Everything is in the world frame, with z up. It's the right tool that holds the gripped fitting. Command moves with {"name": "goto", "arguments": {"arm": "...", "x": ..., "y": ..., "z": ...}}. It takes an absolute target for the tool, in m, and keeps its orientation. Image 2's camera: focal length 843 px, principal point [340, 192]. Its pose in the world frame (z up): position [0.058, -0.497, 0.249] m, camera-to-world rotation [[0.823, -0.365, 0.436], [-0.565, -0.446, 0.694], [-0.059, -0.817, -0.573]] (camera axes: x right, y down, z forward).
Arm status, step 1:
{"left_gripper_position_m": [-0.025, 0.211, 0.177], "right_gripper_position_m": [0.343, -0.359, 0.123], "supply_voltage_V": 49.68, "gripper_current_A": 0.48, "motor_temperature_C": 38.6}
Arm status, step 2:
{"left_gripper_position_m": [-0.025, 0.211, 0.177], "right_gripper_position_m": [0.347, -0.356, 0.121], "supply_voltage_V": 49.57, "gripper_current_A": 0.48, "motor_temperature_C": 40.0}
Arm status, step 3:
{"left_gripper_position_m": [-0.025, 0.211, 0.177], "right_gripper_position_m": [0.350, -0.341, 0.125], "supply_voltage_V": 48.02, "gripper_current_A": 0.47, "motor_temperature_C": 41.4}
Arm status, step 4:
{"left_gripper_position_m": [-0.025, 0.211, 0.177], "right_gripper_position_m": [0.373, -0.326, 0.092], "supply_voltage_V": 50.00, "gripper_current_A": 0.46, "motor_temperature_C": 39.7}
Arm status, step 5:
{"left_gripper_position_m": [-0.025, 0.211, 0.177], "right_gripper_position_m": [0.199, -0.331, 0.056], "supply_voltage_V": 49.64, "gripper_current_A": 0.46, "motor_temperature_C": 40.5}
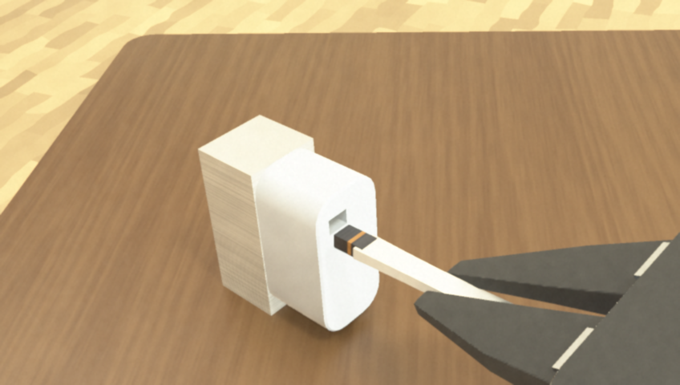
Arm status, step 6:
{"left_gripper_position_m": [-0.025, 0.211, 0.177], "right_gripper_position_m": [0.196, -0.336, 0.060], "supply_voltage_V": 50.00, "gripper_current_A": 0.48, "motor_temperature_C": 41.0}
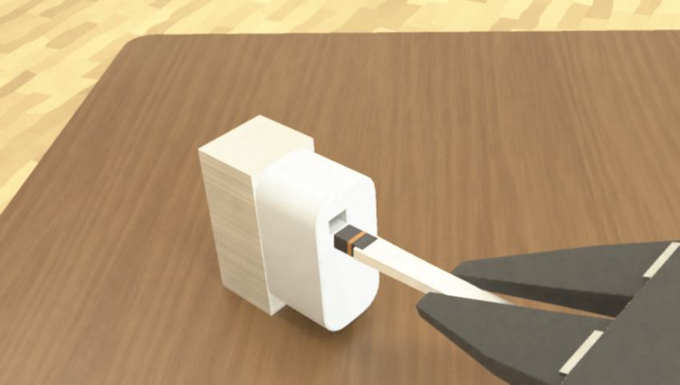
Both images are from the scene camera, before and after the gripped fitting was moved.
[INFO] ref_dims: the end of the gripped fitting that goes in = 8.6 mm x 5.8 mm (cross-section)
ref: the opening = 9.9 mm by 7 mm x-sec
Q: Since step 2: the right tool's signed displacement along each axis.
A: [-0.151, 0.020, -0.061]

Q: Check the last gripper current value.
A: 0.48 A
